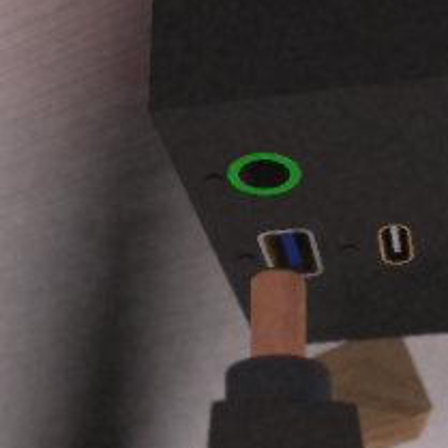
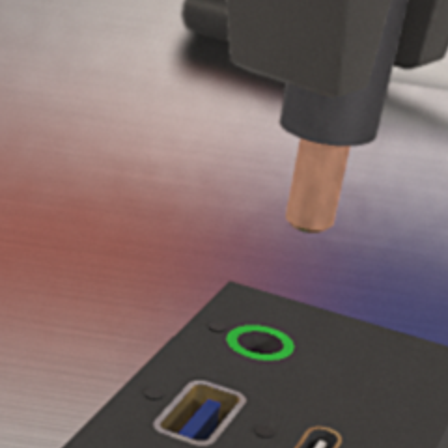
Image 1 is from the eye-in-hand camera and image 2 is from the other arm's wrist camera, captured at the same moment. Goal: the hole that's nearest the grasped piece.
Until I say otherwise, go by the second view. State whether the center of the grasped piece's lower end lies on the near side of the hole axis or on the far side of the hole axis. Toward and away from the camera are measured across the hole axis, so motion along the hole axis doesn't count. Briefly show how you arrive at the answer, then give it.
The second view: leading end at (308,226), hole at (260,342)
The first view: leading end at (277,275), hole at (264,174)
Let g be the gap along the axis, d the offset away from the second view's camera, and s the offset to the right in the second view
s ≈ 2.8 mm
In the second view it looks 13.6 mm out along the axis: 0.88 g + 0.48 d - 0.01 s = 13.6
In the first view it looks 9.9 mm out along the axis: 0.84 g - 0.49 d - 0.24 s = 9.9
Solving: g = 14.1 mm, d = 2.6 mm
Final answer: far side
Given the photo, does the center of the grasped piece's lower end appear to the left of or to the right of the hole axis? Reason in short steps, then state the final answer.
Leading end at (308,226), hole at (260,342)
Gap along the axis ≈ 14.1 mm
Pushed straight in, it lands at (285,336)
Its miss has a component of 23.7 px right
Scale that way ≈ 8.36 px/mm
Offset = 23.7 / 8.36 = 2.8 mm
Final answer: right
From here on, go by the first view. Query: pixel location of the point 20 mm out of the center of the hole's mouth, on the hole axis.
(263,342)
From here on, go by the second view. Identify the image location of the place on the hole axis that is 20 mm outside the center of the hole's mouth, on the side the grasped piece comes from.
(290,179)
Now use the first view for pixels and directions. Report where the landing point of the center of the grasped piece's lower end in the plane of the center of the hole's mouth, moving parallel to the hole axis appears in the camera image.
(277,155)
